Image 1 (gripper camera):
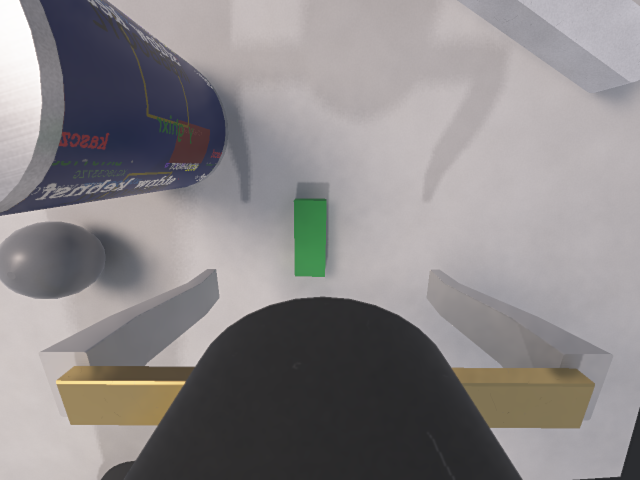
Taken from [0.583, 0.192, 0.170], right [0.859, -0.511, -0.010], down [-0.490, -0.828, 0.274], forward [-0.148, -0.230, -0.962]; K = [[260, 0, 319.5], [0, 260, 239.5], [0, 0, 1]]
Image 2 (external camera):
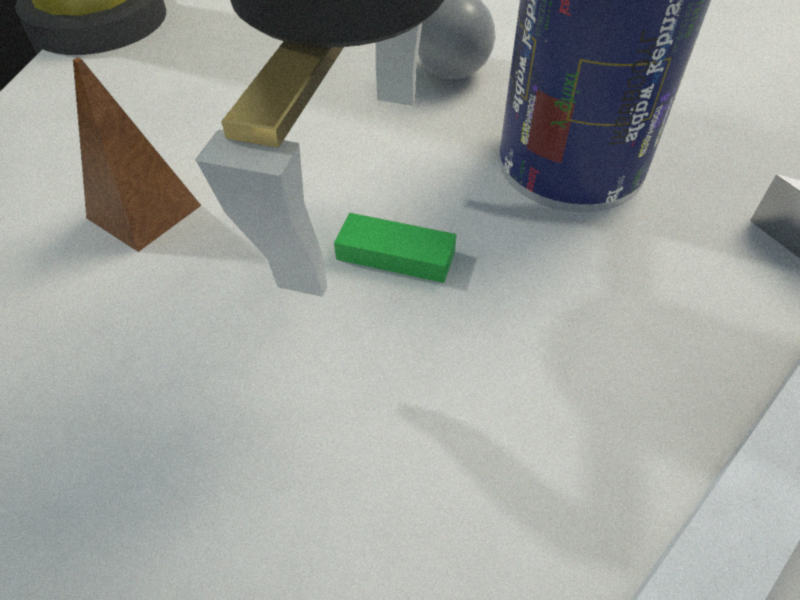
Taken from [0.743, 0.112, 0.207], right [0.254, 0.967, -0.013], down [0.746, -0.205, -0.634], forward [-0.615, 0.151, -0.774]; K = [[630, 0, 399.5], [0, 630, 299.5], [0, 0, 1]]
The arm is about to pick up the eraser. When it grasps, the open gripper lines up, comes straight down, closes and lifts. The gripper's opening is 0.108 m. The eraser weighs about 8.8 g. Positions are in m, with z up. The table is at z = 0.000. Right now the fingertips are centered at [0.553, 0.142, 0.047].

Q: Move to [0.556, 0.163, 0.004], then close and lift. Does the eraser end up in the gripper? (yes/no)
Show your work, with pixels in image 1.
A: Open fingertips: [227, 226] and [392, 226]
Their height above the table: 0.004 m
Way in: clear.
The fingers overlap it by 0.007 m from their tips.
Width at the pads: 0.019 m
Once gripped, the pads press on it head-on.
Weight: about 8.8 g
Center of mass: [310, 237], 0.007 m horizontally from the middle of where it's gripped
The pads can hold that.
Answer: yes
